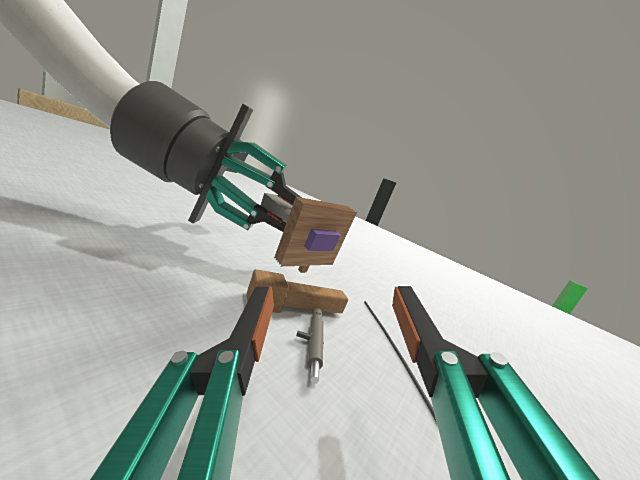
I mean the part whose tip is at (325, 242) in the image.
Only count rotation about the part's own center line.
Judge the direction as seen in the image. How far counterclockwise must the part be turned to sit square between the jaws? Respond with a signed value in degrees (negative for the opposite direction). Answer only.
-10
